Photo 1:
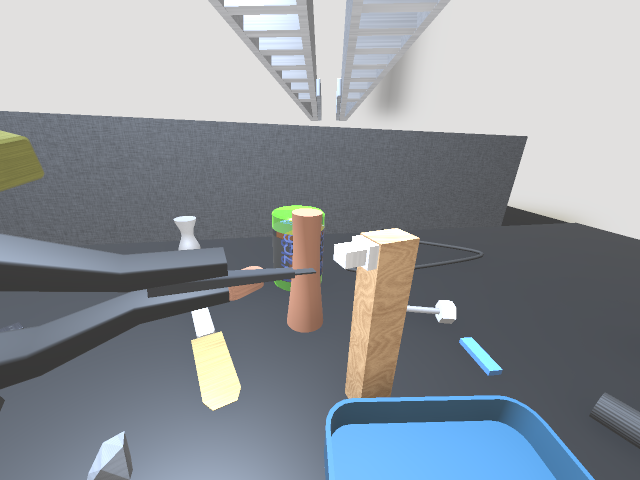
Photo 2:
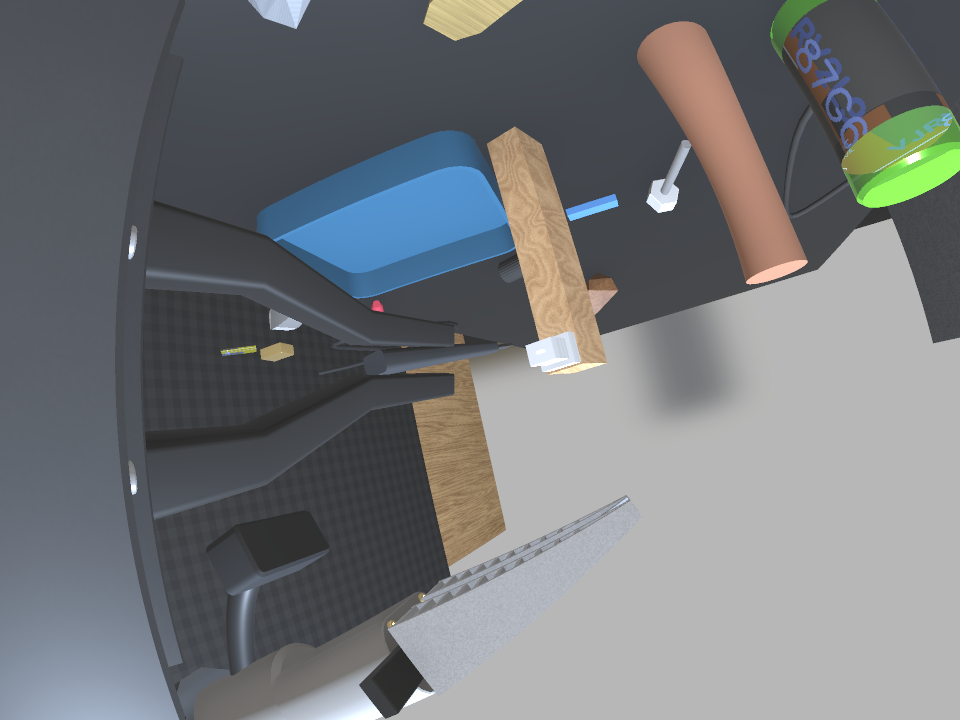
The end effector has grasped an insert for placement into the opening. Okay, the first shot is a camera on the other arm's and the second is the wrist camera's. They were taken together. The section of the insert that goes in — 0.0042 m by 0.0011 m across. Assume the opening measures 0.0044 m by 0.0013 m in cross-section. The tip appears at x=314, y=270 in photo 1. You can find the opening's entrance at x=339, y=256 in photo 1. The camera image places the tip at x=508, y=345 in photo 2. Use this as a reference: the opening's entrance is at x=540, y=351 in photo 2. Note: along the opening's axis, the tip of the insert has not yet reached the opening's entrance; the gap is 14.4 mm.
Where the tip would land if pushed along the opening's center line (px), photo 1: x=342, y=265
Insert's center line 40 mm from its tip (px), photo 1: x=217, y=279

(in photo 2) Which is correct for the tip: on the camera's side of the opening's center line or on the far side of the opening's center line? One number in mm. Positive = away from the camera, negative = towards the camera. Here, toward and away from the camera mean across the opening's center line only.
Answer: 4.3

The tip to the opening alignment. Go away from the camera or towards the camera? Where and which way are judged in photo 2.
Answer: Towards
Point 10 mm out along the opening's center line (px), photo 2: x=525, y=351
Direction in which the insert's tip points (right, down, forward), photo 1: [0.89, -0.04, 0.45]
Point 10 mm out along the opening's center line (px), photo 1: x=320, y=259

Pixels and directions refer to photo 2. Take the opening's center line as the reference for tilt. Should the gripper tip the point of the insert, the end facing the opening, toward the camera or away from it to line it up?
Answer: Toward the camera

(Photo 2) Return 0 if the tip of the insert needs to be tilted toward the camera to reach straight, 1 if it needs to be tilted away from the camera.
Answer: 0
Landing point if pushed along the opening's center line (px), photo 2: x=530, y=346

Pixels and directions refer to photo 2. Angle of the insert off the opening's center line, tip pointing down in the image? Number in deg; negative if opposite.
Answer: -6

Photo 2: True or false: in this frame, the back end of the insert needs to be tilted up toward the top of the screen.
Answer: True
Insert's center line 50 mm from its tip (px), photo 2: x=407, y=359

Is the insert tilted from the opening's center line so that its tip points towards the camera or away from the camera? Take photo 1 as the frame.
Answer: Away
